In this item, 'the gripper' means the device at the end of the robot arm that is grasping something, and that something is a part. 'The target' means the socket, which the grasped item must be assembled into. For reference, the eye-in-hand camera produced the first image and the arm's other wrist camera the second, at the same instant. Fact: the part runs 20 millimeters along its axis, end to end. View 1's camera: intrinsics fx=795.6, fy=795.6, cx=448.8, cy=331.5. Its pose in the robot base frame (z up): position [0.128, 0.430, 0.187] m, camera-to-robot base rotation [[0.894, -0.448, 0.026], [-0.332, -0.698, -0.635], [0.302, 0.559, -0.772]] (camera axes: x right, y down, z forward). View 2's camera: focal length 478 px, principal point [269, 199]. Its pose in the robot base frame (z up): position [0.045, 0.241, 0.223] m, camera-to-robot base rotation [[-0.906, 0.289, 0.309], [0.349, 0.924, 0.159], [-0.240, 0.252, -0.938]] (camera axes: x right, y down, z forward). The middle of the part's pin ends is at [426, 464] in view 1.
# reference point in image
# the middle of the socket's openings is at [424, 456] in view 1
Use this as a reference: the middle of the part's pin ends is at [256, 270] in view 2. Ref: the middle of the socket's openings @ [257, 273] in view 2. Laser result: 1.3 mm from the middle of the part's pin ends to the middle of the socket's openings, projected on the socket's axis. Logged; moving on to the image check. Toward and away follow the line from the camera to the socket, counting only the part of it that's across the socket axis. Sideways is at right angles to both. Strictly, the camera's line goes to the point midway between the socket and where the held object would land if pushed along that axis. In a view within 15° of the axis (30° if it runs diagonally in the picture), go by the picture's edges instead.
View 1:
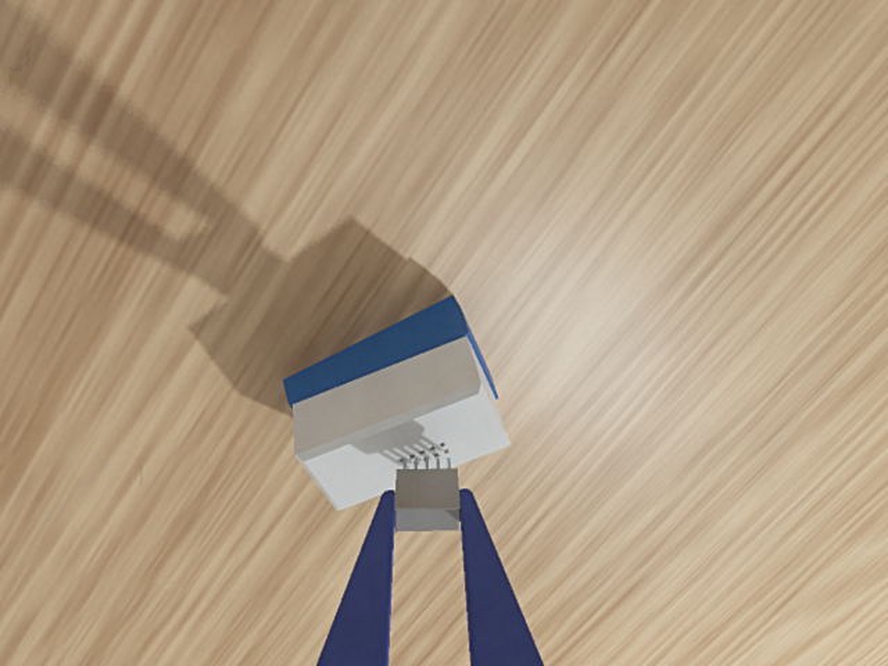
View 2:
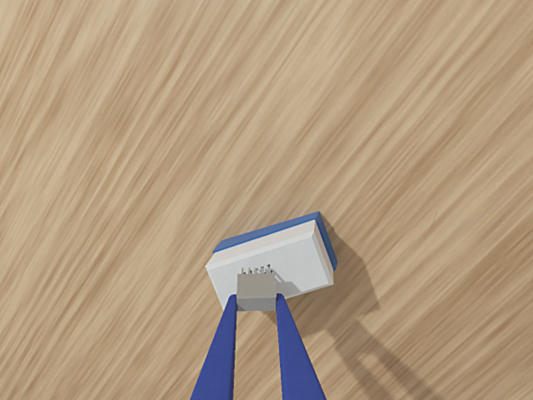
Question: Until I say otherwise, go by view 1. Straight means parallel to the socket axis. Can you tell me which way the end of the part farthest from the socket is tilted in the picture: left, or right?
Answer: Left
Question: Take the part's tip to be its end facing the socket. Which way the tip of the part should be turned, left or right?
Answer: It should be turned to the left.
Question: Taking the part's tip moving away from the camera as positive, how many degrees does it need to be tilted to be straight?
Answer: -14°
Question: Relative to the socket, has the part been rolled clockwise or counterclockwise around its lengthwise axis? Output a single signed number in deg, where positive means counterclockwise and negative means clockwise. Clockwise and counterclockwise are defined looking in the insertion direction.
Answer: -21
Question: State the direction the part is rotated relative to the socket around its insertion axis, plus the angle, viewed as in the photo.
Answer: clockwise, 21°
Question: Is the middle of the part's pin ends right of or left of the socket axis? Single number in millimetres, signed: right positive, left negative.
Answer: 0.3
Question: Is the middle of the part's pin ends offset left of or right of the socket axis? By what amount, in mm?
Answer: Right, 0.3 mm
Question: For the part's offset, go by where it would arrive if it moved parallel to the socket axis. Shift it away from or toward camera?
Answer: Toward
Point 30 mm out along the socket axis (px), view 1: [446, 564]
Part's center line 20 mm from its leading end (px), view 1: [427, 519]
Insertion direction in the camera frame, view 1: [-0.18, -0.61, 0.77]
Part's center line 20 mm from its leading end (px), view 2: [256, 303]
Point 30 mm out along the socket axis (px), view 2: [245, 306]
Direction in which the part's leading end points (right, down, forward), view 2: [-0.03, -0.43, 0.90]
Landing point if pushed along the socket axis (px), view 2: [256, 269]
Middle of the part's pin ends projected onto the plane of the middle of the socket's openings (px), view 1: [425, 459]
